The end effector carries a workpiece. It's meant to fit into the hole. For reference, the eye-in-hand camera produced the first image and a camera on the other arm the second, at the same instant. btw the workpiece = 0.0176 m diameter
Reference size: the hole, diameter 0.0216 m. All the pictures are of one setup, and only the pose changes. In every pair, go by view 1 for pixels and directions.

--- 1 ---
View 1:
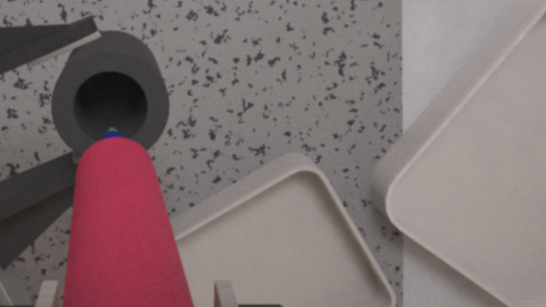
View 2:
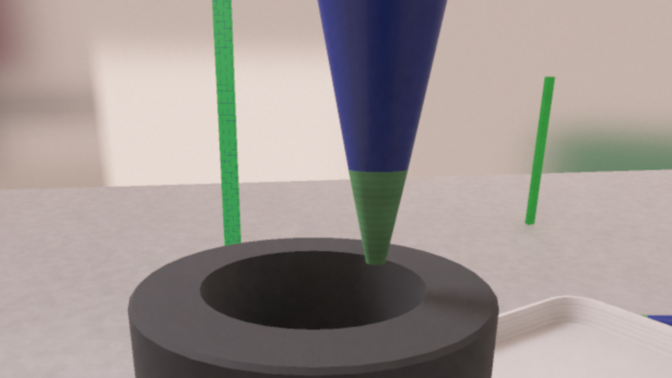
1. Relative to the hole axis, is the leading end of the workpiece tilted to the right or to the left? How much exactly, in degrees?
Left, 2 degrees
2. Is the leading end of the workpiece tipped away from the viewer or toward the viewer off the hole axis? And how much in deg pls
Away, 1 degree
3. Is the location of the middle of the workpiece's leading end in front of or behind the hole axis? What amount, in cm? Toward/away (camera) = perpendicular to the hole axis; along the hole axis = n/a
Behind, 0.60 cm
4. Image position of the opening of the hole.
(110, 107)
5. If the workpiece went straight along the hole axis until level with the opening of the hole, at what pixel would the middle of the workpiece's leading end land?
(112, 127)
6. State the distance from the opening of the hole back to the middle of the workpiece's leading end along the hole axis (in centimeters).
0.26 cm

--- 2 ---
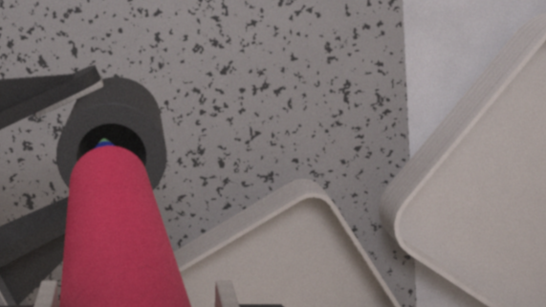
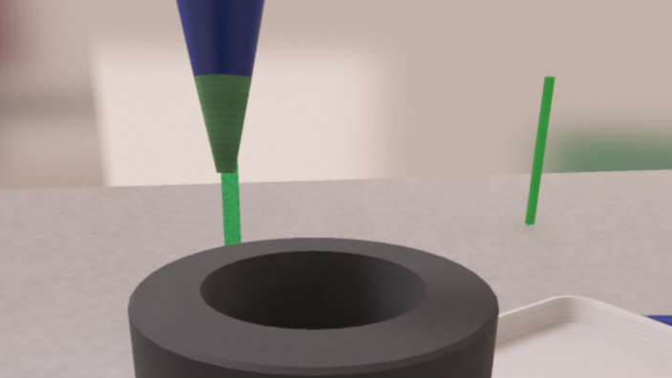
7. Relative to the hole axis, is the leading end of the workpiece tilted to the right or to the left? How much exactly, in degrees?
Left, 5 degrees
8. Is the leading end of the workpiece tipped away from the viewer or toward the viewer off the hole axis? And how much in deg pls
Away, 3 degrees
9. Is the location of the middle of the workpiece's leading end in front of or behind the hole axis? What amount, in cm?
In front, 0.80 cm
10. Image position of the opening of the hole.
(111, 156)
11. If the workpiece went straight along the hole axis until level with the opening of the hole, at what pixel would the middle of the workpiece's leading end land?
(106, 131)
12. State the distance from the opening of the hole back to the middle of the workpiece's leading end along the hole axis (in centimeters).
1.03 cm

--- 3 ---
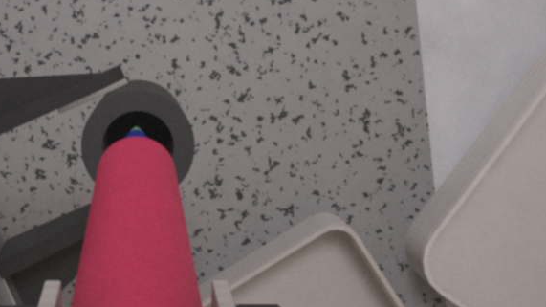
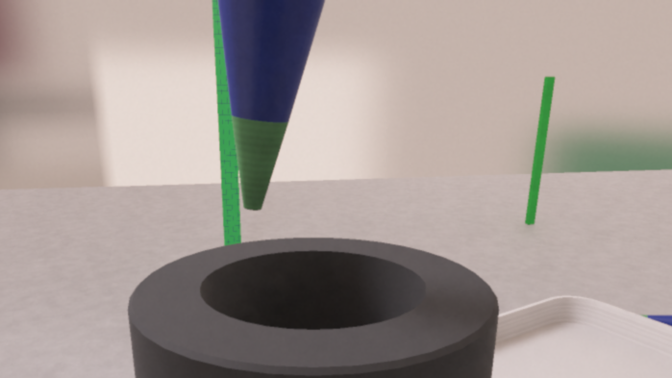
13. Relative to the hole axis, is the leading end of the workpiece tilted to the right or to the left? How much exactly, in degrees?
Left, 1 degree
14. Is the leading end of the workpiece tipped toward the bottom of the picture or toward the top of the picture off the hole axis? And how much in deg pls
Up, 7 degrees
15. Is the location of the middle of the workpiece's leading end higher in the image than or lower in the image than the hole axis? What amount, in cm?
Higher, 0.63 cm
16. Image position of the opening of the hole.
(137, 146)
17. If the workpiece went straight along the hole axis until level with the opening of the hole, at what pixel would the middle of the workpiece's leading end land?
(136, 125)
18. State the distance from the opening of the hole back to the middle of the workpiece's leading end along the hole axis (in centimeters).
0.69 cm
